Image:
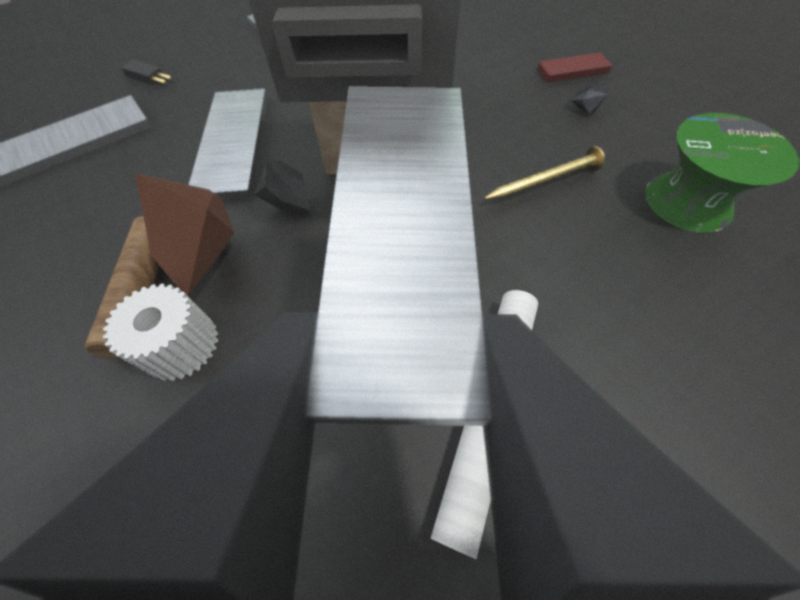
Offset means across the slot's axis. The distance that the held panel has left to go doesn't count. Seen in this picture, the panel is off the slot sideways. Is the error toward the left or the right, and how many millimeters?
Toward the right, 16.3 mm
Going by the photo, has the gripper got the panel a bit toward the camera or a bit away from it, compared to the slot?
A bit away from the camera, 4.5 mm.
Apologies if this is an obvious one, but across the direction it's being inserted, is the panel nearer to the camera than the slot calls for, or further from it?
further
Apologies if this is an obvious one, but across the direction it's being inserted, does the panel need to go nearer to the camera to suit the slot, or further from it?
nearer
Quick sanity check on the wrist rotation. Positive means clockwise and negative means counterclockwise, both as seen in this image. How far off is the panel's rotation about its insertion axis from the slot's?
2°
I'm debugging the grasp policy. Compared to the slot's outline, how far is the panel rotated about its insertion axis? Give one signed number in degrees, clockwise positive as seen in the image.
2°
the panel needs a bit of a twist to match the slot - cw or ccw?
ccw
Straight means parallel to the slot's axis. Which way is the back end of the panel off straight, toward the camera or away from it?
Away from the camera, by 2°.
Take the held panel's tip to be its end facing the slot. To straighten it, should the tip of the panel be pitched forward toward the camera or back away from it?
The tip should be pitched back away from the camera.
